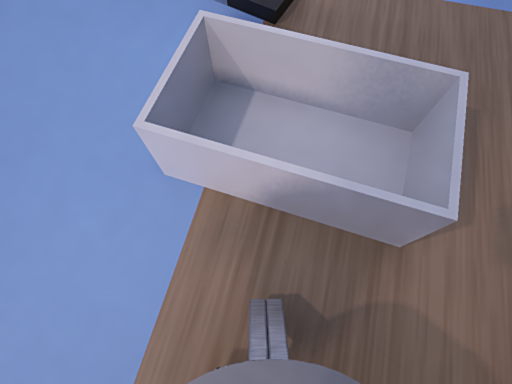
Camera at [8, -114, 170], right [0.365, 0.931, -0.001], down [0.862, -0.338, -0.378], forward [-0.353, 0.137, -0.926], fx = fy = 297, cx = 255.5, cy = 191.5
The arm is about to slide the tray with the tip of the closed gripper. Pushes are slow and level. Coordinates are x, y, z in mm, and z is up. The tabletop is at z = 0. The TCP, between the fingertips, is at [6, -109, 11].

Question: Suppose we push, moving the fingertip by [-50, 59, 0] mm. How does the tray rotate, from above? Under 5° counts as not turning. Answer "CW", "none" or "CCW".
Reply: CCW
